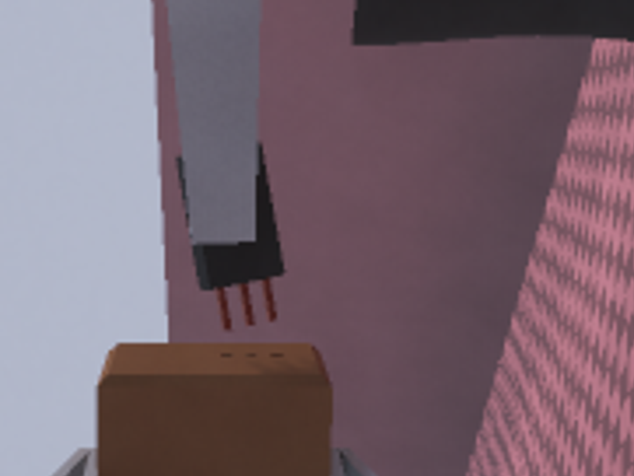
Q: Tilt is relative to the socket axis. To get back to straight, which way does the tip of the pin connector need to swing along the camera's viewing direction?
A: Away from the camera

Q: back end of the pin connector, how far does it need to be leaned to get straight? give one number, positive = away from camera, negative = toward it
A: -7°

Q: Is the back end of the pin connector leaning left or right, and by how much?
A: Left, 10°
